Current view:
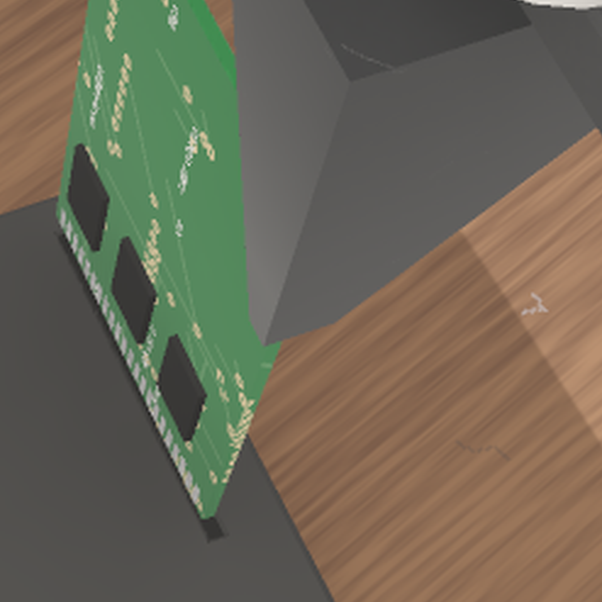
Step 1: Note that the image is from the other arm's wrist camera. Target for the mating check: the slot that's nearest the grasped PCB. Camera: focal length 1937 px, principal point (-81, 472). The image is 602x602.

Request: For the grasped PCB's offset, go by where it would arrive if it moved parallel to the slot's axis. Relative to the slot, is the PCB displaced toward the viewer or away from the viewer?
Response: Away from the viewer
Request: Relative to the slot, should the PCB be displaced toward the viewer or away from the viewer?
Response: Toward the viewer
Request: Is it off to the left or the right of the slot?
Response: left
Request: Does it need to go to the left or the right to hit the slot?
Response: right
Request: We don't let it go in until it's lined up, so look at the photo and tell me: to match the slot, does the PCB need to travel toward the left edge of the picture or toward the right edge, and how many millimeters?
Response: Toward the right edge, 1.3 mm
